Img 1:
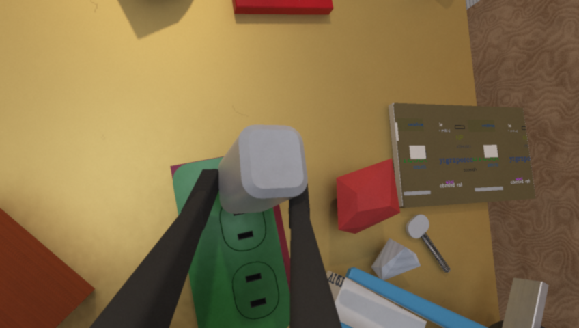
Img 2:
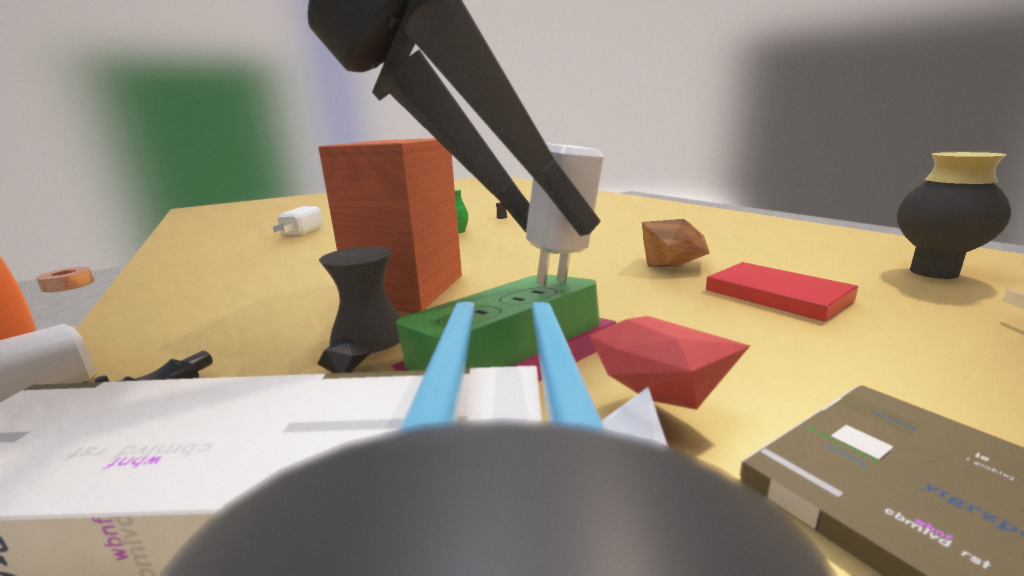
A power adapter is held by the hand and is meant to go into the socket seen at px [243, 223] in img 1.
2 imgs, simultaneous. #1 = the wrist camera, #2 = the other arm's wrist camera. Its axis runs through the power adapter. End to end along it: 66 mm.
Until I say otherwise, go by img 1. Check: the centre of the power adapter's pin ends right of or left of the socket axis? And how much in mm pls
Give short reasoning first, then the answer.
Tip at (235, 192), socket at (243, 223)
Gap along the axis ≈ 1.7 mm
Pushed straight in, it lands at (235, 192)
Its miss has a component of 8.2 px left
Scale that way ≈ 1.94 px/mm
Offset = 8.2 / 1.94 = 4.2 mm
Final answer: 4.2 mm left
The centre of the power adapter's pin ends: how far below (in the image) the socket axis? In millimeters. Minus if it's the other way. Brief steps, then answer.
Tip at (235, 192), socket at (243, 223)
Gap along the axis ≈ 1.7 mm
Pushed straight in, it lands at (235, 192)
Its miss has a component of 31.1 px up in the image
Scale that way ≈ 1.93 px/mm
Offset = 31.1 / 1.93 = 16.1 mm
Final answer: -16.1
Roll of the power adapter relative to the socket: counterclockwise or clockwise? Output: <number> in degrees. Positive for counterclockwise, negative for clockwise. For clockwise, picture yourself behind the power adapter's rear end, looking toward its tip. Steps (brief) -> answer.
Across its tip, its midline runs from (234, 178) to (236, 205)
Matched to the socket, that would run from (232, 178) to (238, 205)
So it's rolled about 8° clockwise
Final answer: -8
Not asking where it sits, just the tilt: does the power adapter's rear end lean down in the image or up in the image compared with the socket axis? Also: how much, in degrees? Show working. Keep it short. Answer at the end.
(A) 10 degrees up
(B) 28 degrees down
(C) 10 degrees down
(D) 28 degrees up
Tip at (235, 192)
50 mm back along its center line: (263, 169)
If it were straight, that would be at (237, 190)
The difference has a component of 21.4 px up in the image
At about 2.59 px/mm, that's 21.4 / 2.59 = 8.3 mm
Its rear end leans asin(8.3 / 50) = 10° that way, so its tip points down in the image
Final answer: A
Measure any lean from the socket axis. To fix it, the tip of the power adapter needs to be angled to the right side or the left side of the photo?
It needs to be angled to the right side.
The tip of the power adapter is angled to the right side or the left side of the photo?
It is angled to the left side.
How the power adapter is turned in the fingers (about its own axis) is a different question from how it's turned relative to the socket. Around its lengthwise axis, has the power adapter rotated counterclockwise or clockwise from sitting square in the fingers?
Counterclockwise
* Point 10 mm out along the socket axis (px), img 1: (243, 224)
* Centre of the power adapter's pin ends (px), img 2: (551, 283)
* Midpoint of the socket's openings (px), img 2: (528, 295)
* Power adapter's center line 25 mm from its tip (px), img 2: (558, 234)
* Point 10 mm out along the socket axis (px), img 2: (525, 275)
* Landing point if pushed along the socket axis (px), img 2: (551, 286)
